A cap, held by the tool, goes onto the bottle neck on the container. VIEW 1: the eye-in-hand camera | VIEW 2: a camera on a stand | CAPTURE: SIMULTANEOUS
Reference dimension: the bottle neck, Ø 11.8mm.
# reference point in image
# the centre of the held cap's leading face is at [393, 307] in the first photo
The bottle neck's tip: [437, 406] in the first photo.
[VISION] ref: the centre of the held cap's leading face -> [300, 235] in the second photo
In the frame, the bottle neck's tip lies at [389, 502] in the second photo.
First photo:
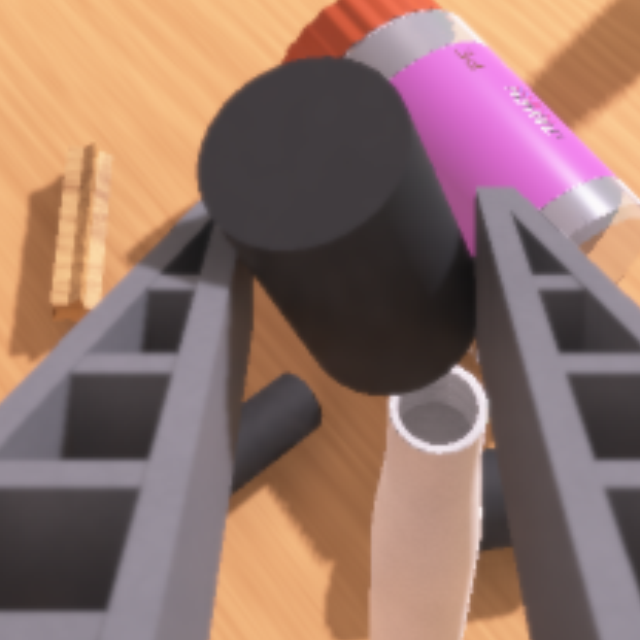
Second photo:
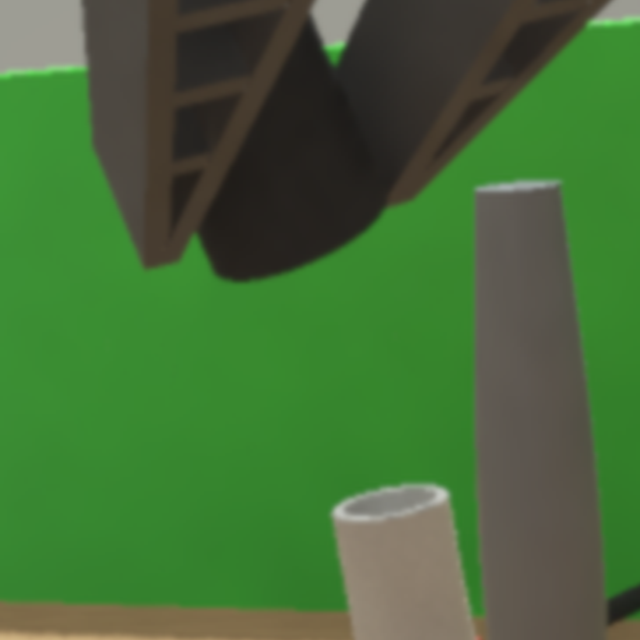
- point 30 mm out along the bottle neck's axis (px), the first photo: [451, 270]
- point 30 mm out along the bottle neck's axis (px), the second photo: [337, 214]
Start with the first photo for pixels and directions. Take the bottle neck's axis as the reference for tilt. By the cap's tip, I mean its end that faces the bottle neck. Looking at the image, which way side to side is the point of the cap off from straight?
Right
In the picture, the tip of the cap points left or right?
right
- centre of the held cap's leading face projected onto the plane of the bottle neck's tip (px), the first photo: [388, 437]
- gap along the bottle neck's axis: 29.5 mm
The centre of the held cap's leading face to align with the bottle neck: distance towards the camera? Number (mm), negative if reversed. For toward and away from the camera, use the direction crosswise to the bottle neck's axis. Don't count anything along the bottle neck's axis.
-4.5
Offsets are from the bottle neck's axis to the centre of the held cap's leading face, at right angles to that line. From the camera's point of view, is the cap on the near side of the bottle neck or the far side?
The near side.
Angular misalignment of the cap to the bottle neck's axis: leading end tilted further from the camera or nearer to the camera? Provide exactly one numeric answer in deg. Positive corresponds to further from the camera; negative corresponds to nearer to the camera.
6
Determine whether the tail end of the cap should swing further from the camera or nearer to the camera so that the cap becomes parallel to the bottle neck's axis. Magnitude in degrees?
6° further
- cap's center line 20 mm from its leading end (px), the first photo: [337, 210]
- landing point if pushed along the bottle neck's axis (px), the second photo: [354, 523]
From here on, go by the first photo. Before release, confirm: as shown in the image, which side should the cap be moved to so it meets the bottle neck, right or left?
Right
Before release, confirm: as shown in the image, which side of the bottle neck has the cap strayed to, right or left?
Left
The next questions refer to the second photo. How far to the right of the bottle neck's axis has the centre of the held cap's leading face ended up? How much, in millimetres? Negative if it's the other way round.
-3.9
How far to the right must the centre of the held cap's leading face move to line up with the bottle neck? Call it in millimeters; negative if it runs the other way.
3.9
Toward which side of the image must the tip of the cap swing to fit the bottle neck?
Left
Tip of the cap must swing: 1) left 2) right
1
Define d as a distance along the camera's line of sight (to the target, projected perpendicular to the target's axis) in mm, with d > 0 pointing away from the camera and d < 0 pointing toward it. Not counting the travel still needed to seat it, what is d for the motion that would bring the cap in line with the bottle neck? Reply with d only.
6.0
